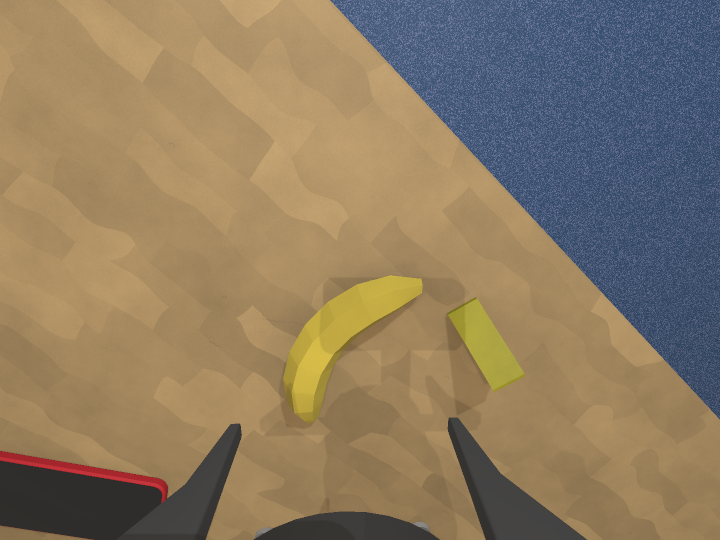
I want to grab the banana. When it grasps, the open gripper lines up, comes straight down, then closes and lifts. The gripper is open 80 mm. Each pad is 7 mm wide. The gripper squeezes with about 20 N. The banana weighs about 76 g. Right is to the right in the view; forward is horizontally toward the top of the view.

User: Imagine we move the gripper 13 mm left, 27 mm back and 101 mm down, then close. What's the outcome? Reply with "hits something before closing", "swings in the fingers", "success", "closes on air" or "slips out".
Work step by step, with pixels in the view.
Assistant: Open fingertips: (264, 354) and (386, 351)
Their height above the table: 32 mm
Way in: clear.
Between the pads: nothing. They close 3 mm short of it.
Answer: closes on air
